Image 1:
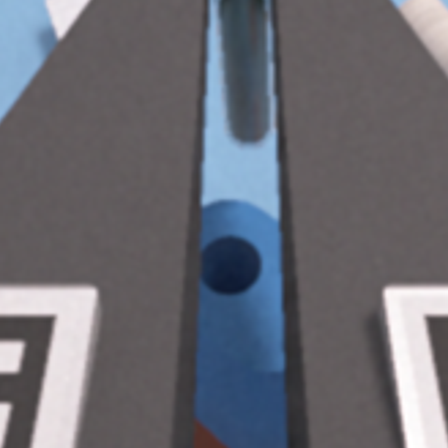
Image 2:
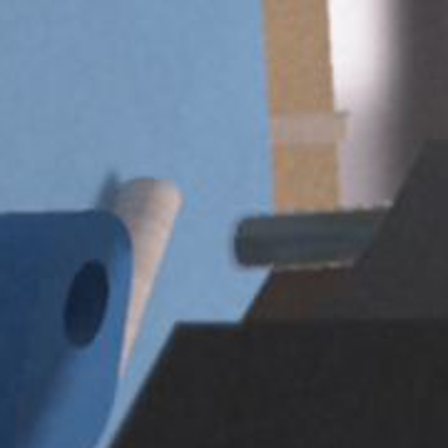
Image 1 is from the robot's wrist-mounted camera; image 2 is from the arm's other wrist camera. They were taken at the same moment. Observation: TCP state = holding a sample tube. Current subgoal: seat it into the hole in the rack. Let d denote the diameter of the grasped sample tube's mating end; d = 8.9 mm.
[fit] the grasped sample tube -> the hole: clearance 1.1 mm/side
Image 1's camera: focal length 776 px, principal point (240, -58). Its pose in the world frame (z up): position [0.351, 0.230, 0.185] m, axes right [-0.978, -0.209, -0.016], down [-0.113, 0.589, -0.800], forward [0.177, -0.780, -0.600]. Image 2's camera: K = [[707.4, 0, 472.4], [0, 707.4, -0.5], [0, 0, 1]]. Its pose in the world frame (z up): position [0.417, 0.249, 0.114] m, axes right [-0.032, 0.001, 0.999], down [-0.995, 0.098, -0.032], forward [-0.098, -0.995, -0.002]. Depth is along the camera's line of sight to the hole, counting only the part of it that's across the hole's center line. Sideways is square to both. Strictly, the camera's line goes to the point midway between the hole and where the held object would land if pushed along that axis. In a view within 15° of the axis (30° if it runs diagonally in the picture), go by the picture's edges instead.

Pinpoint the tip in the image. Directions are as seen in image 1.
(249, 131)
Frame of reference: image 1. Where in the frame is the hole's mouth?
(229, 264)
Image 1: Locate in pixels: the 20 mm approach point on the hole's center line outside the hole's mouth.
(226, 193)
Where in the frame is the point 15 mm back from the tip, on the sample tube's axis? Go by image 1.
(246, 71)
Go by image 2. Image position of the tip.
(236, 242)
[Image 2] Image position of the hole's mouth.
(87, 303)
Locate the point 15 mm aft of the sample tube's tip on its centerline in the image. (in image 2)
(331, 236)
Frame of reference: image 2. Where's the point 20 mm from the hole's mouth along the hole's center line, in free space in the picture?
(238, 298)
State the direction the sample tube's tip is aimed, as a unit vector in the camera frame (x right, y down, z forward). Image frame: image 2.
[-1.00, 0.06, 0.00]
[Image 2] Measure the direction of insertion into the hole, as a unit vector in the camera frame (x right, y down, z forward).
[-1.00, 0.03, 0.00]
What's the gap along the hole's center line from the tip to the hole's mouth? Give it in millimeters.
13.9 mm
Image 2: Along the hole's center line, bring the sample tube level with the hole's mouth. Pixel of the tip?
(147, 245)
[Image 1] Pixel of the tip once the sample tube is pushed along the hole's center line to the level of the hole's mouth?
(250, 179)
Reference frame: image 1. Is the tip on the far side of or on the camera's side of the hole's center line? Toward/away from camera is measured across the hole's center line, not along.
Far side
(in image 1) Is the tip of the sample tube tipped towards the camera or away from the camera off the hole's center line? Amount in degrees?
1 deg towards
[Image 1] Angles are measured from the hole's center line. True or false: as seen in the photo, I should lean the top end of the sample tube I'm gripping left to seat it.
False
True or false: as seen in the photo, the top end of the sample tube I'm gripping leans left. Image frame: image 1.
True
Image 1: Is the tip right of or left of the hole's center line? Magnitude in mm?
4.1 mm right
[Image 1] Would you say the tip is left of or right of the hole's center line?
Right
